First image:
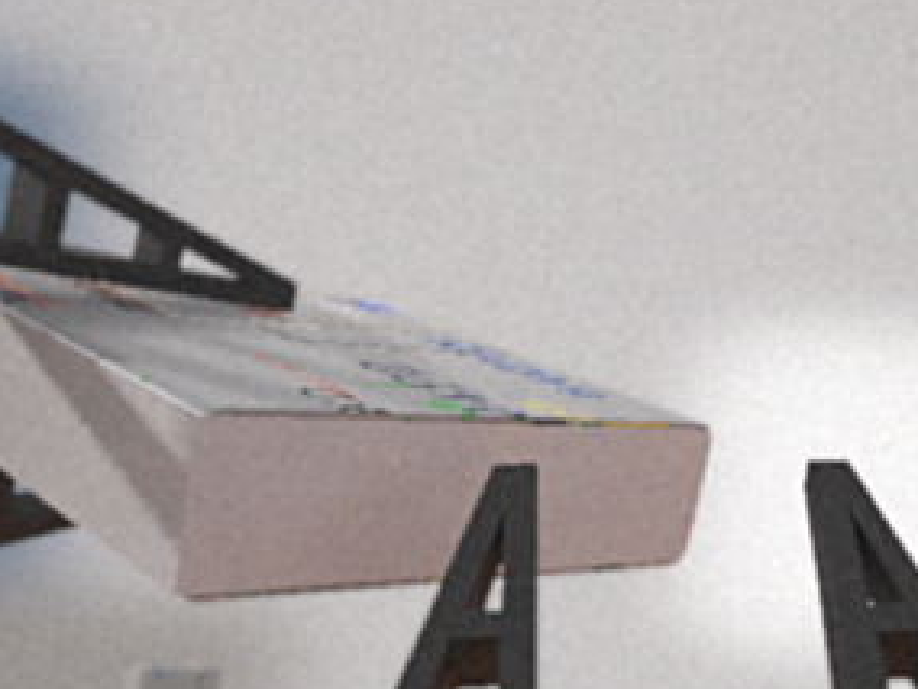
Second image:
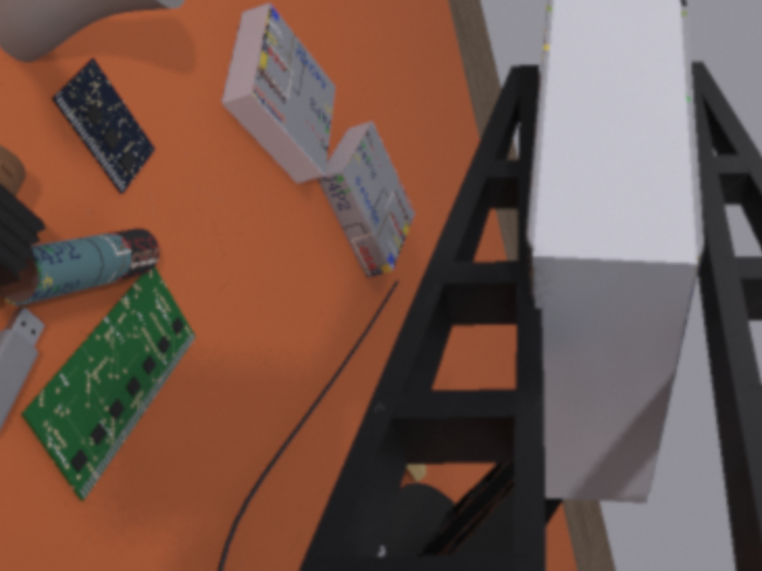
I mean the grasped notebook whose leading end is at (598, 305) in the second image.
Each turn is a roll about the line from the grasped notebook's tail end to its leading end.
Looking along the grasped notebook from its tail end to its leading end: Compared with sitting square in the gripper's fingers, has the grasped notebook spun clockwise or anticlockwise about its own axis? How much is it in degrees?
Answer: Clockwise, 4 degrees

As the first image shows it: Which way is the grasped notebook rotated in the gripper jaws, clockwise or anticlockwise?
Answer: Anticlockwise

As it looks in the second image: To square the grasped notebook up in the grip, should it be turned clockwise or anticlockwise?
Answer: Anticlockwise
